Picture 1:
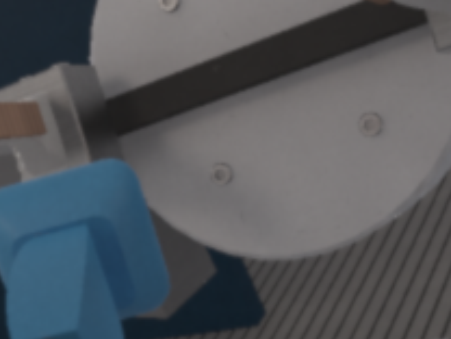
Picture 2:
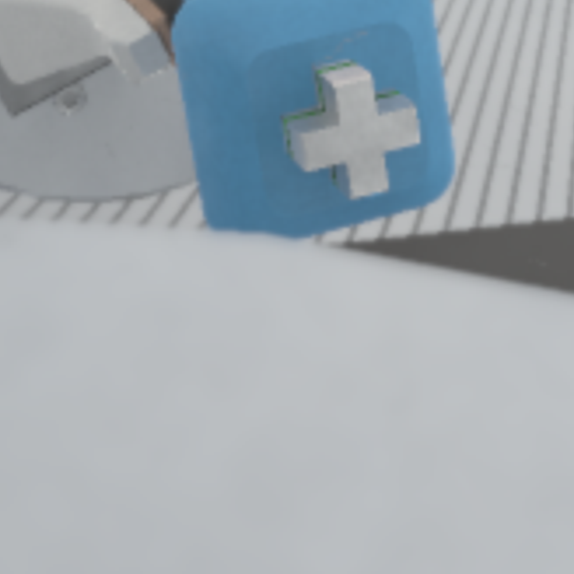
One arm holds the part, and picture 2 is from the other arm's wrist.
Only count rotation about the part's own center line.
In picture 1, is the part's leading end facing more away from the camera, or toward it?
away

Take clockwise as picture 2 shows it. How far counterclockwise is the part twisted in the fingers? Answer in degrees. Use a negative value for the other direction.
-17.0

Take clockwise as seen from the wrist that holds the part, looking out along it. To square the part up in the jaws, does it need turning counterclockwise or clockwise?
clockwise

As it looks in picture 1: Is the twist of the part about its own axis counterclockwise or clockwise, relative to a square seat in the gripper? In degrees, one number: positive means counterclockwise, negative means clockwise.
17.0

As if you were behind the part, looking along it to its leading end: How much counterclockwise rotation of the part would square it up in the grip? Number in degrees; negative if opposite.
-17.0

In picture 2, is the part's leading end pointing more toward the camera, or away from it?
toward
